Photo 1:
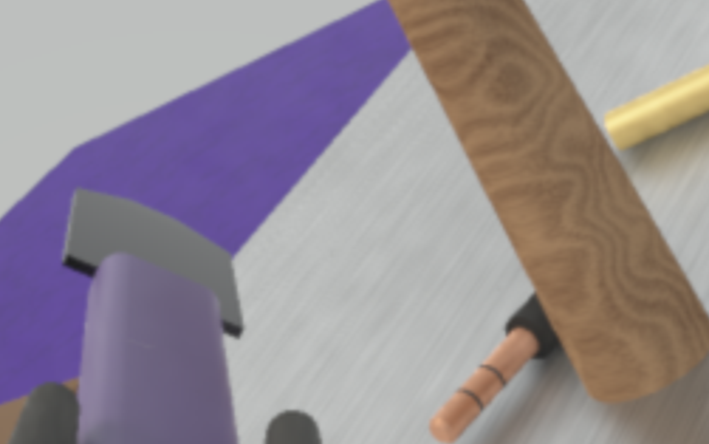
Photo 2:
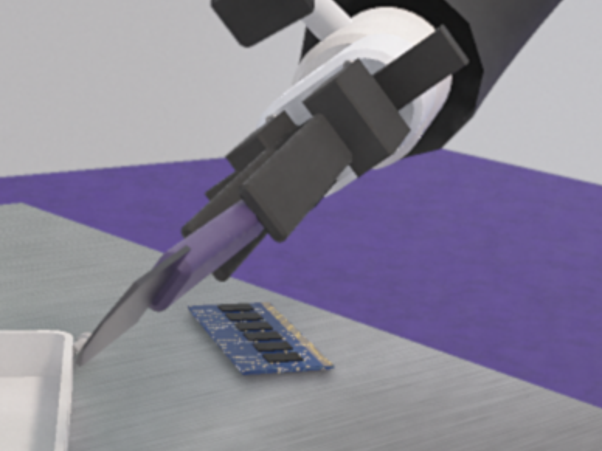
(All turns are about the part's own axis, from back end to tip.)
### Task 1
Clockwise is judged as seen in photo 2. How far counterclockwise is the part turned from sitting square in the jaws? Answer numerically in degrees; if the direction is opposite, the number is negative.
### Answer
18
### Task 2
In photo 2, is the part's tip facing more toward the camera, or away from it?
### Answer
toward
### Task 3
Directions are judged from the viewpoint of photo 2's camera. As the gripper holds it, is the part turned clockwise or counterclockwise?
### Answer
counterclockwise
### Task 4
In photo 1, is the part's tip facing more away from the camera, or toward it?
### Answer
away
